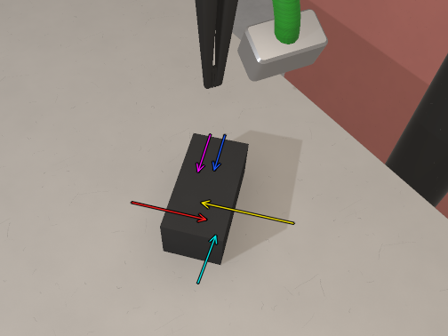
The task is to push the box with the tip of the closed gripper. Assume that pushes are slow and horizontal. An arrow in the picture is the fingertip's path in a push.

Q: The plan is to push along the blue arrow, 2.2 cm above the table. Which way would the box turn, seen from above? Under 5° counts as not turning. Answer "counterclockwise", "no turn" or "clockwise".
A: no turn
